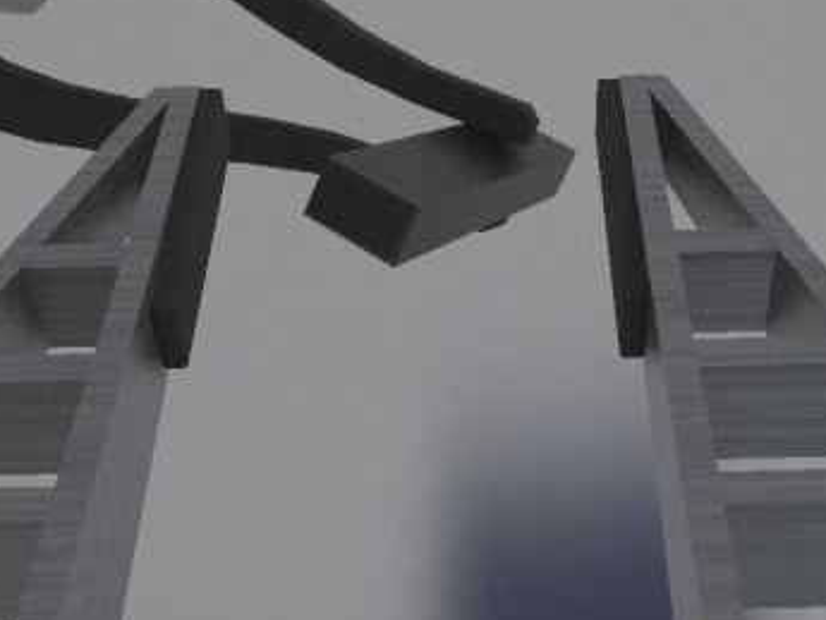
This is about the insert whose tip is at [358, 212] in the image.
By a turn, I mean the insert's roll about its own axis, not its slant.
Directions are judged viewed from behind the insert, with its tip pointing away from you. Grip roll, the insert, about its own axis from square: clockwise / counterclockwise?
Counterclockwise
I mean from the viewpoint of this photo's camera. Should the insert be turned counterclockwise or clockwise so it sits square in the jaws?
Counterclockwise
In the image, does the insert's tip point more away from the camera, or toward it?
Toward
